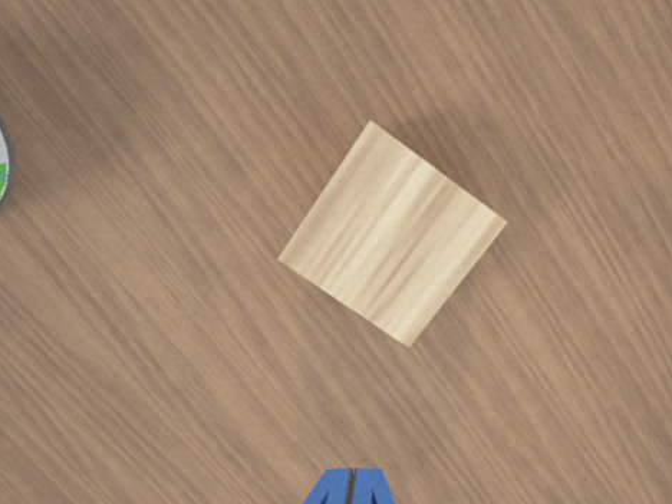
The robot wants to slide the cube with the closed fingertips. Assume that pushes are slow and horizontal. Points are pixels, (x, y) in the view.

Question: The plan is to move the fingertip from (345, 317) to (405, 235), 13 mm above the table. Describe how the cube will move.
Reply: It slides, and turns counterclockwise by about 35° (seen from above).
